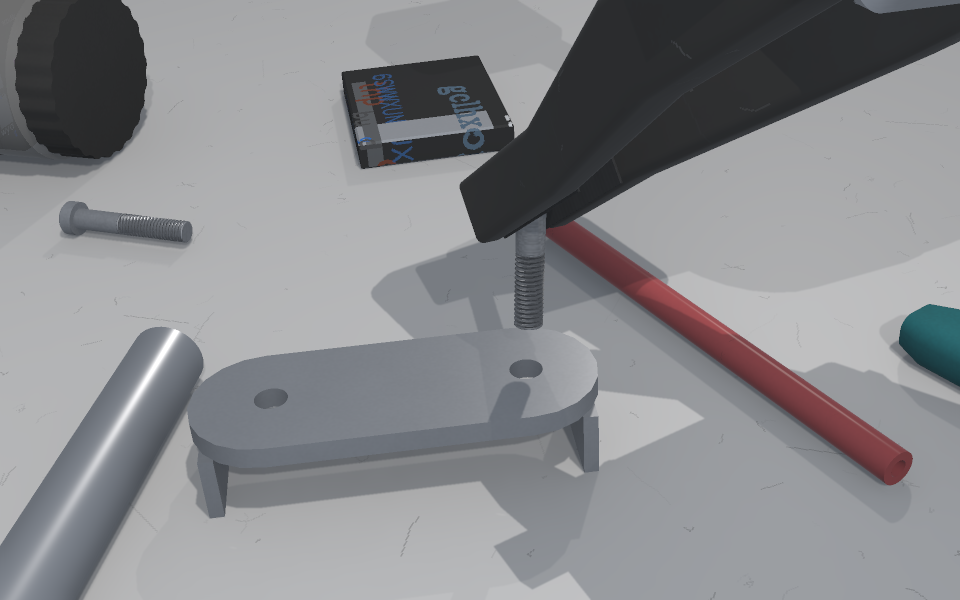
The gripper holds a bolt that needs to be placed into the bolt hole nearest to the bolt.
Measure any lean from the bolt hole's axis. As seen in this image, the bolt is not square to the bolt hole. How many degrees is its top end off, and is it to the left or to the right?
4 degrees, to the right
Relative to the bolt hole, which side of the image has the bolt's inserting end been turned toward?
Left
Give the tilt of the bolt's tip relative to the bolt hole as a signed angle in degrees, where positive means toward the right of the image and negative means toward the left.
-4°
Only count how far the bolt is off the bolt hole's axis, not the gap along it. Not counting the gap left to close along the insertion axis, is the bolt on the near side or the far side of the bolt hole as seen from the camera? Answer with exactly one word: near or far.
far
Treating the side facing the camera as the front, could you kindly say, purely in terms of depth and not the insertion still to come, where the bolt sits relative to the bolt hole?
Behind it
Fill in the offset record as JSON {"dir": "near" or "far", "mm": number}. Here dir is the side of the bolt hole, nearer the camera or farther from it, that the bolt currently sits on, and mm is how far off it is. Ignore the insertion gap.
{"dir": "far", "mm": 4}
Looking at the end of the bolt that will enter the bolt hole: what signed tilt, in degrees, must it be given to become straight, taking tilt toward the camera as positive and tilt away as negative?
-11°
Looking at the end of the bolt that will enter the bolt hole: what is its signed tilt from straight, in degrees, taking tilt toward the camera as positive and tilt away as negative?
11°
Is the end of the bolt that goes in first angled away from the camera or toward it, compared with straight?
toward
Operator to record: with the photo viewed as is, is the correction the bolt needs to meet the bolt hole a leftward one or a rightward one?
Leftward
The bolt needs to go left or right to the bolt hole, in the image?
Left
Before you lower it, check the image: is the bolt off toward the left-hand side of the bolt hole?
No
